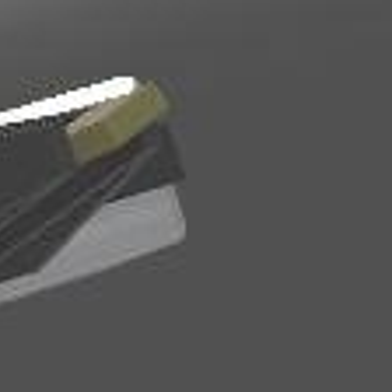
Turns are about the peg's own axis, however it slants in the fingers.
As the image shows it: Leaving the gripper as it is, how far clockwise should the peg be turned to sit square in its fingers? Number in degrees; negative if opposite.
+18.6
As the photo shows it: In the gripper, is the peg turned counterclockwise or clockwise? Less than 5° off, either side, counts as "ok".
counterclockwise
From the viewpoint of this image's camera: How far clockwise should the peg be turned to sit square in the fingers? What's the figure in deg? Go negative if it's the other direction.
+18.6
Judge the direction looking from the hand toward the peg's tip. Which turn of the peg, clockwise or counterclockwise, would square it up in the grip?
counterclockwise
